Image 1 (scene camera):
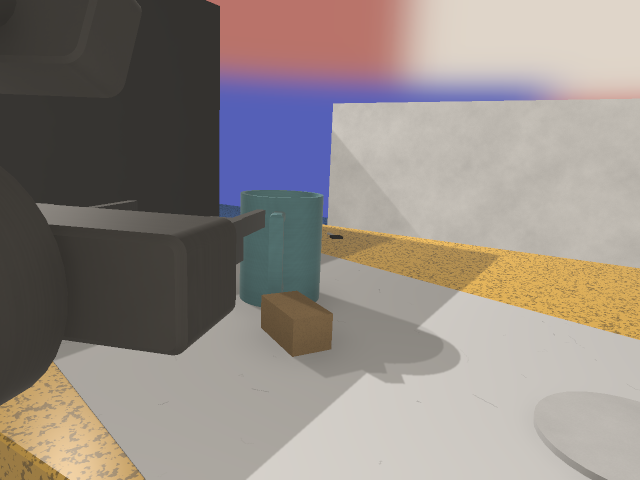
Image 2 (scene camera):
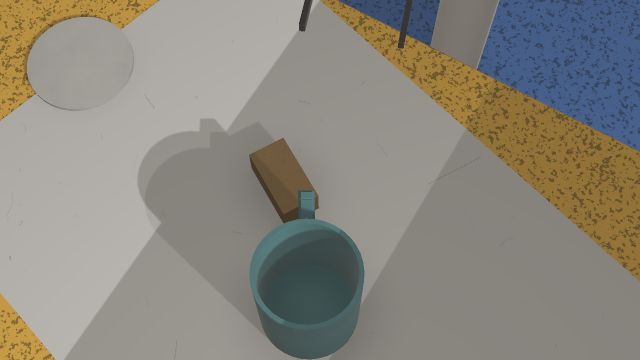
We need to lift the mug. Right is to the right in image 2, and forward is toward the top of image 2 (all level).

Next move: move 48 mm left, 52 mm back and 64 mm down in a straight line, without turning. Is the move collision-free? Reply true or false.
true
